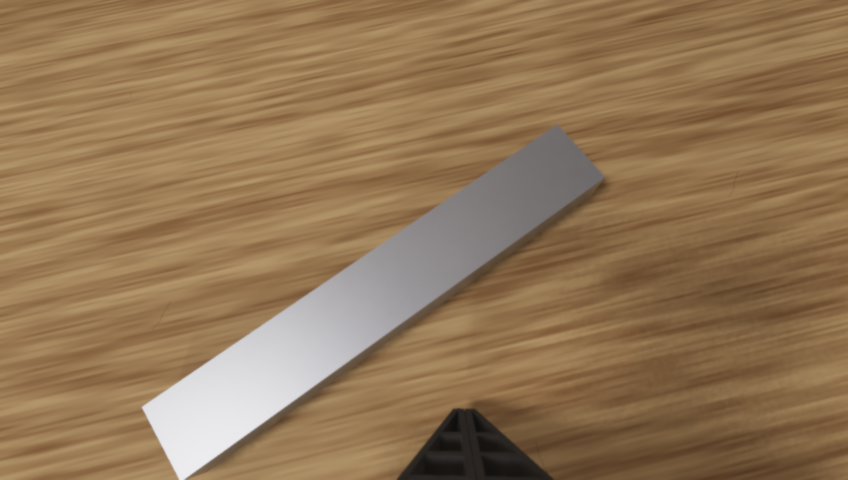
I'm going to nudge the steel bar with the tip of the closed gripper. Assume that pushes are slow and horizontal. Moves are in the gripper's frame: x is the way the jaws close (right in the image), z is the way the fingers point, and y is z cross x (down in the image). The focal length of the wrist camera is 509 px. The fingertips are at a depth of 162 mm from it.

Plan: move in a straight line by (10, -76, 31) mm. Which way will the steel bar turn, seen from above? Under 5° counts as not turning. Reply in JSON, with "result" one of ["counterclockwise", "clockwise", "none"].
{"result": "counterclockwise"}
